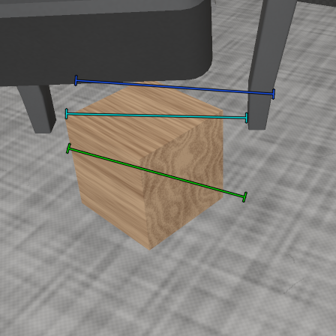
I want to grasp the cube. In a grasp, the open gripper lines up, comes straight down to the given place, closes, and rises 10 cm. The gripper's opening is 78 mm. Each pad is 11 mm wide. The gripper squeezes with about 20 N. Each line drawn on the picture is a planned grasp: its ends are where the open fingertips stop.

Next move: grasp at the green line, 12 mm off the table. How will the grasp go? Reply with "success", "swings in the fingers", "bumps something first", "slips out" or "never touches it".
success
